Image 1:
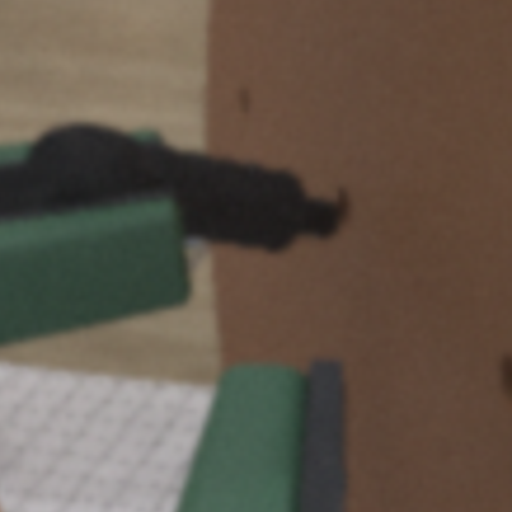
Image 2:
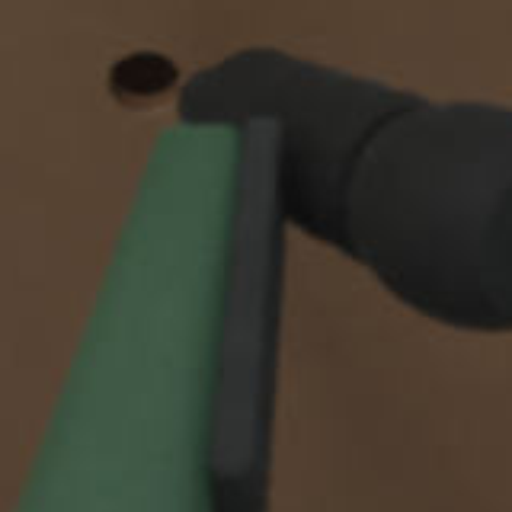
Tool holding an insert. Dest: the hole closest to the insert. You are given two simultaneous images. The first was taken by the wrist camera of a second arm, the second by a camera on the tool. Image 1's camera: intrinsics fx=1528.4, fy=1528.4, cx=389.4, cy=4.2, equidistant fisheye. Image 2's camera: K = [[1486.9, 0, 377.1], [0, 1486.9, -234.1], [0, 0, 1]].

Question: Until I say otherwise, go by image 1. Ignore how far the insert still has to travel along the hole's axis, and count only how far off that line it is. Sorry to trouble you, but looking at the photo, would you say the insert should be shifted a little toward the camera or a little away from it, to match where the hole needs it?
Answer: away
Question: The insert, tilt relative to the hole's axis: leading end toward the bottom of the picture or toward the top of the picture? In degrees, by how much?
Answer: Down, 12°
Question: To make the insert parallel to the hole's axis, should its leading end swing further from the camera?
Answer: No
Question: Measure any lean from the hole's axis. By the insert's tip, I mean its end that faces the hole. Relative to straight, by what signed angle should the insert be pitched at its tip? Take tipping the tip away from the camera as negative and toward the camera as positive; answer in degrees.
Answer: +31°
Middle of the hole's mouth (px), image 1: (343, 208)
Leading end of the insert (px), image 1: (327, 219)
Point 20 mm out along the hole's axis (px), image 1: (210, 222)
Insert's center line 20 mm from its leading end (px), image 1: (223, 201)
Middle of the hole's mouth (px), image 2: (144, 83)
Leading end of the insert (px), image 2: (206, 101)
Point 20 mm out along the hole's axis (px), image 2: (139, 235)
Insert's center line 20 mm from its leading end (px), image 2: (313, 145)
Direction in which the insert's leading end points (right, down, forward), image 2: [-0.50, 0.03, 0.87]
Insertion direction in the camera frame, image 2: [-0.12, -0.39, 0.91]
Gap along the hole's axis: 4 mm
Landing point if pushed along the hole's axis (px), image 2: (206, 73)
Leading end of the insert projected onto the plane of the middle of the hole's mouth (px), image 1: (354, 216)
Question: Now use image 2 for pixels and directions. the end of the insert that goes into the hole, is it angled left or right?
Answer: left
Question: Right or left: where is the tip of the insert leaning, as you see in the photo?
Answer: left
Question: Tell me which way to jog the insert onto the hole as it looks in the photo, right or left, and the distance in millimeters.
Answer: Left, 5 millimeters
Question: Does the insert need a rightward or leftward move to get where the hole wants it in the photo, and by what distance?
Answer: Leftward, 5 mm
